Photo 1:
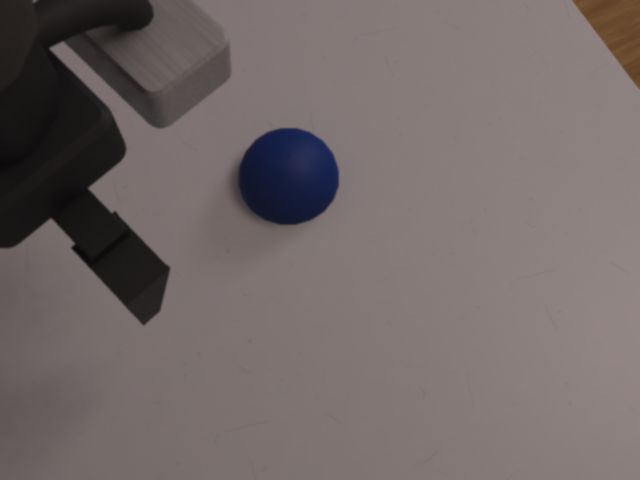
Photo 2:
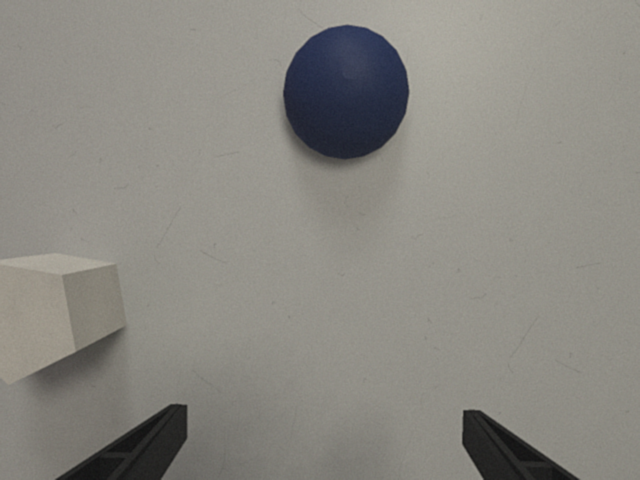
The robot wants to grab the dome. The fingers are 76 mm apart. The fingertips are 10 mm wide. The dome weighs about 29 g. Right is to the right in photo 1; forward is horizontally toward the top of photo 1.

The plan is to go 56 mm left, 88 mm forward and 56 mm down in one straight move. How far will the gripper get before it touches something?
About 82 mm
